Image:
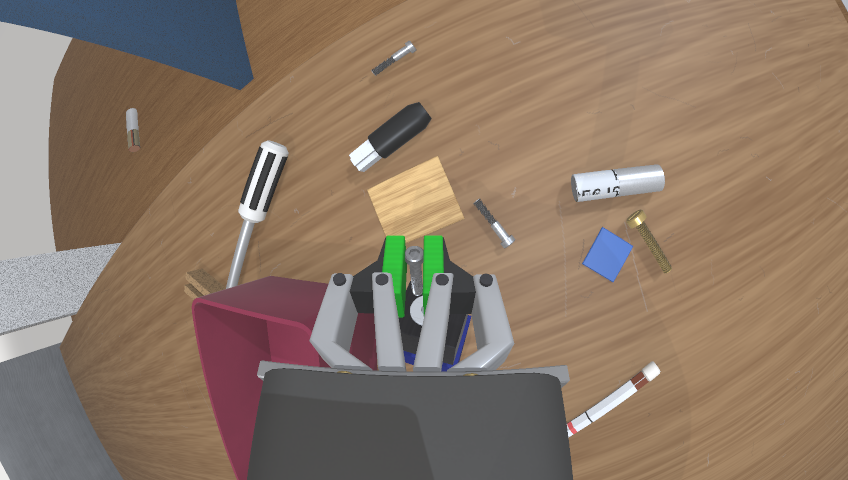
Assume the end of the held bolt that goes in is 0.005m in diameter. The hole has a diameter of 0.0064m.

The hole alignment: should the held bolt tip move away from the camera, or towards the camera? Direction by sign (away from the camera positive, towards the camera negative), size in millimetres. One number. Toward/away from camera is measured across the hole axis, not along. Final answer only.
-1.5
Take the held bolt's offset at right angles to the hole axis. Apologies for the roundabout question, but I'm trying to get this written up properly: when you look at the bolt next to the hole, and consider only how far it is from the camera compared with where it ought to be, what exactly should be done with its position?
Move it closer to the camera
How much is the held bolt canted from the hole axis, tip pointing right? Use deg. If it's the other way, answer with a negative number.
+1
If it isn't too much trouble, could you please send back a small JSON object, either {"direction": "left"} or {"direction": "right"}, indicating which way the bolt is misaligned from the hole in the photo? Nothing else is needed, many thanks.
{"direction": "left"}
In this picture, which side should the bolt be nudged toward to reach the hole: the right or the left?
It should be nudged toward the right.
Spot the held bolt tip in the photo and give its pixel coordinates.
(417, 291)
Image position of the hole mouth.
(427, 309)
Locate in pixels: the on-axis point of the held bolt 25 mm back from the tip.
(414, 258)
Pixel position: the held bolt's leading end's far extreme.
(417, 286)
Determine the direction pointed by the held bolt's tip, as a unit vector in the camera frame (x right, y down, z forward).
[0.01, 0.63, 0.77]
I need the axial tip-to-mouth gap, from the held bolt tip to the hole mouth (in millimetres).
14.4 mm
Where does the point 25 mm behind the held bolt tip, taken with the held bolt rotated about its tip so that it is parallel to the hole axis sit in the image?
(415, 256)
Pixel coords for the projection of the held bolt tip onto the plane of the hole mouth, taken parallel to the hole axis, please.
(418, 307)
